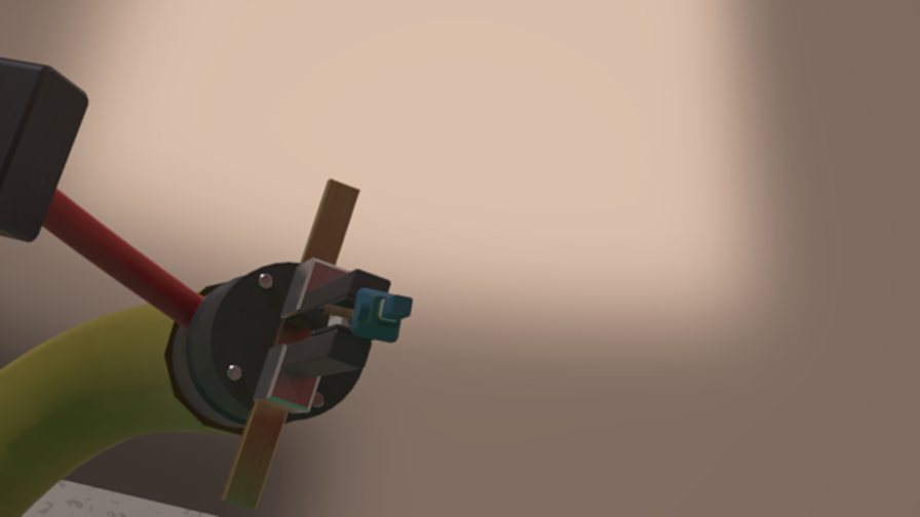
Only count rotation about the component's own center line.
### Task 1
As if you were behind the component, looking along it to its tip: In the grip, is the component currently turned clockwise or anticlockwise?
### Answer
clockwise
